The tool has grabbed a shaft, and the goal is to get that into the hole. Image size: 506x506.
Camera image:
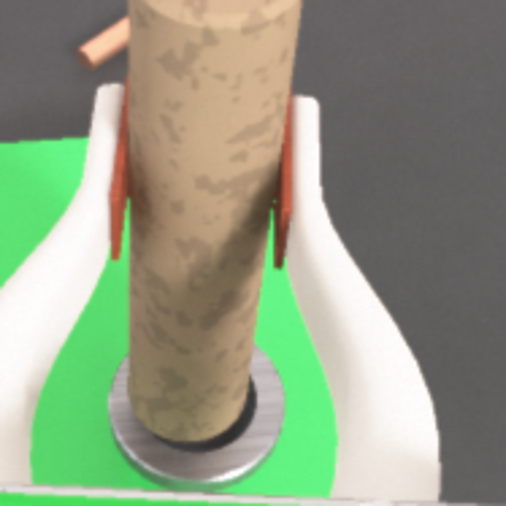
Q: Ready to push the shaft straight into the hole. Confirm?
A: Not yet. Shift the shaft 1.9 mm right. Then push it straight in.

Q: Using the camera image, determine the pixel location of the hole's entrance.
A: [198, 397]

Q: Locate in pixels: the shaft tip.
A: [187, 389]

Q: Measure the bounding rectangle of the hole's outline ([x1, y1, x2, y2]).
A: [138, 346, 257, 452]

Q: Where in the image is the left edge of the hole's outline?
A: [138, 393]

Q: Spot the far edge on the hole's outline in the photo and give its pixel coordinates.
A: [201, 346]

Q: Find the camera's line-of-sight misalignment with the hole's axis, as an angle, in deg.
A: 30°

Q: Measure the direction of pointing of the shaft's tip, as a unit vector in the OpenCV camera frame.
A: [-0.09, 0.72, 0.69]

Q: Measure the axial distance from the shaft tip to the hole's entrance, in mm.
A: 2.3 mm

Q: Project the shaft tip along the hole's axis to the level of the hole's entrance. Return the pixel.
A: [186, 397]

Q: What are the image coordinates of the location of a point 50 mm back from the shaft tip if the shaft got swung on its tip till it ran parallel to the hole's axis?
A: [201, 196]
